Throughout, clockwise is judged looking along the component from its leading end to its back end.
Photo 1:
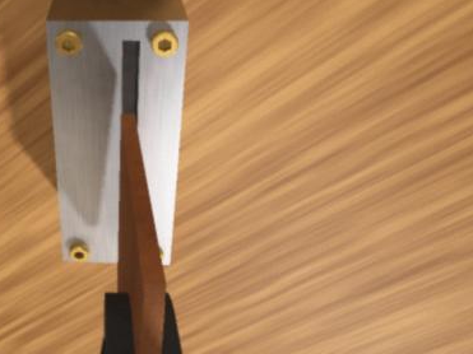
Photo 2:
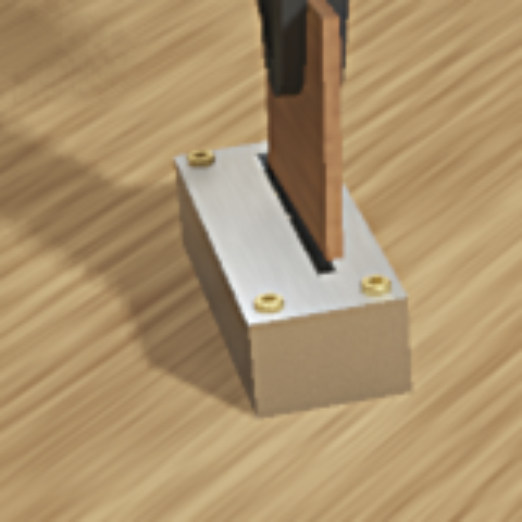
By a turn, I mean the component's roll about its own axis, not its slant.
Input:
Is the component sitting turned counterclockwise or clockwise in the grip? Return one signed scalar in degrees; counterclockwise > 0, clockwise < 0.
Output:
0
